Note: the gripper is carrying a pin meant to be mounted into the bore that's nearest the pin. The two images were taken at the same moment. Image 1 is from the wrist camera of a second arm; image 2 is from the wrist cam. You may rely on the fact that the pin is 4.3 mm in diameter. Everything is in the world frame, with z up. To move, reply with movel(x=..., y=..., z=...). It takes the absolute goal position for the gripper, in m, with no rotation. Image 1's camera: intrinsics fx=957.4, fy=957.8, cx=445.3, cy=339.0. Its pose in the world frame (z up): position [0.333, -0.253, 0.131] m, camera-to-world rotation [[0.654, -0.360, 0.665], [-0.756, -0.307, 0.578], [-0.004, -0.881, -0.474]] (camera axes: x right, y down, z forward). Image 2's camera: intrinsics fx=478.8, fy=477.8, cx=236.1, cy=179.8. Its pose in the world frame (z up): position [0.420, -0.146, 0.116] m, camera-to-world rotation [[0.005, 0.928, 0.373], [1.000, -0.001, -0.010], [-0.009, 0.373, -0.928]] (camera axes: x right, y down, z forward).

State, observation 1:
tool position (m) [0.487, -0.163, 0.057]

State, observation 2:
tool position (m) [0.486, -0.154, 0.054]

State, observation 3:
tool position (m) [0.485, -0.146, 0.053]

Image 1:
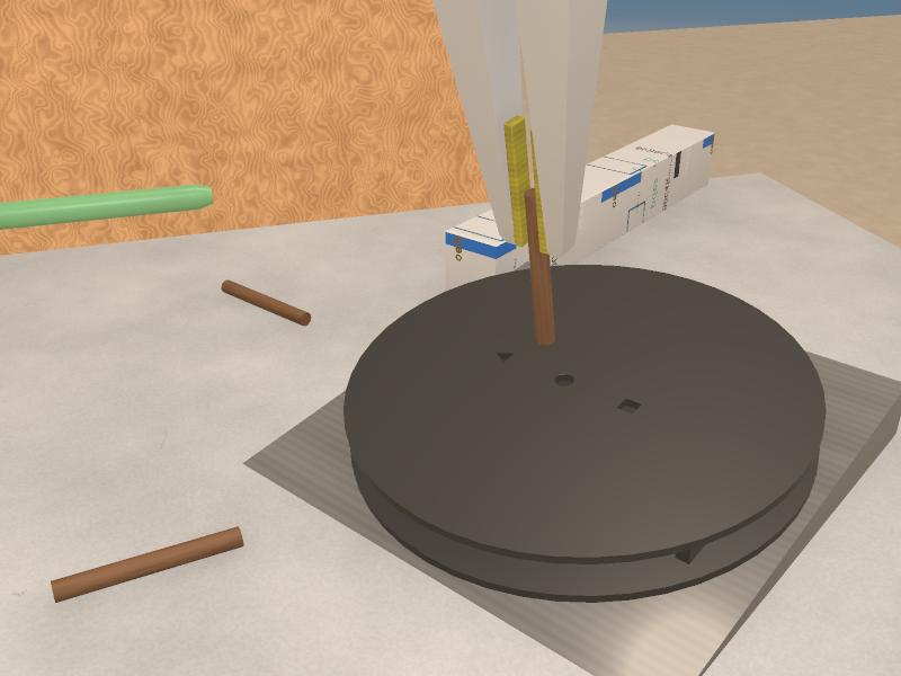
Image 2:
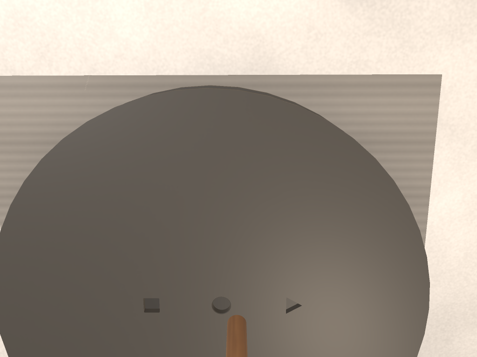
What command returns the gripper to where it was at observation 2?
movel(x=0.486, y=-0.154, z=0.054)
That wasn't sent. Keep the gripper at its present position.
movel(x=0.485, y=-0.146, z=0.053)
